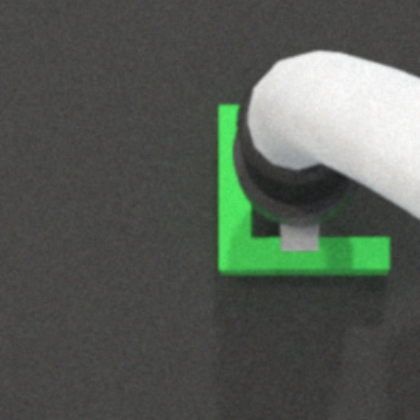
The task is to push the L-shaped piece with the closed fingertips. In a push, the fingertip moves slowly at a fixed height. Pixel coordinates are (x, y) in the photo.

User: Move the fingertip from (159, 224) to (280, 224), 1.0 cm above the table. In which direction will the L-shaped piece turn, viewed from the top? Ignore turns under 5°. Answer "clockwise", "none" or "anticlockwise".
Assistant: none
